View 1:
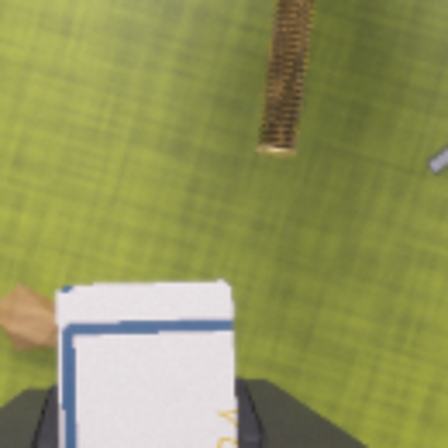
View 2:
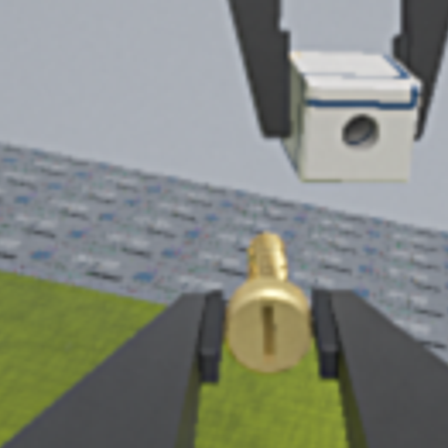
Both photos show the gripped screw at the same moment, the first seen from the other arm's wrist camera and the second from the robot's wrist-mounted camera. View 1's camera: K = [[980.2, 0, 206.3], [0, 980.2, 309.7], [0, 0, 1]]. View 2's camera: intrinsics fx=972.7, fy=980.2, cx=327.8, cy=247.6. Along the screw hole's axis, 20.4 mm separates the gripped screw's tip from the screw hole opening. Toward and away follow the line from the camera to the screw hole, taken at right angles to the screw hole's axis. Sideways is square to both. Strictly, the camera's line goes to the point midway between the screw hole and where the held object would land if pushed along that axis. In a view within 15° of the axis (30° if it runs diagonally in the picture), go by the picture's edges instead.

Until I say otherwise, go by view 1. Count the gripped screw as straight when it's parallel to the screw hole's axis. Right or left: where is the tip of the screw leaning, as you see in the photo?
left

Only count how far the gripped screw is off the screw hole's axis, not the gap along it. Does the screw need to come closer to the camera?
Yes.

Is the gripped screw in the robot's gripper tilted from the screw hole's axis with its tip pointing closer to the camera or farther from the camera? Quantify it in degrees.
Farther, 6.3 degrees

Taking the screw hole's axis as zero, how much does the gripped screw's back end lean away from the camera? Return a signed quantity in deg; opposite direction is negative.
-6.3
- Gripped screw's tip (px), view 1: (276, 153)
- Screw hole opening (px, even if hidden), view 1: (145, 290)
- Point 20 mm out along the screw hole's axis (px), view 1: (140, 135)
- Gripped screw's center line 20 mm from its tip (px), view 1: (293, 13)
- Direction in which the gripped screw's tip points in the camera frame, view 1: [-0.12, 0.99, 0.03]
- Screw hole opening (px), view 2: (361, 133)
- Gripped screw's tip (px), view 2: (266, 250)
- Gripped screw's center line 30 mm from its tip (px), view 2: (268, 318)
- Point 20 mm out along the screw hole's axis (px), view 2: (390, 171)
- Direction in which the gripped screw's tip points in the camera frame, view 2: [-0.07, -0.30, 0.95]
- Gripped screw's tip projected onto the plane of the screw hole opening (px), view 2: (250, 202)
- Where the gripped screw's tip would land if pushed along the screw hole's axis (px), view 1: (282, 296)

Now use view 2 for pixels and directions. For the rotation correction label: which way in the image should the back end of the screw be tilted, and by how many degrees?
Right, 3.7°

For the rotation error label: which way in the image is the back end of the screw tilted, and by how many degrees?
Left, 3.7°
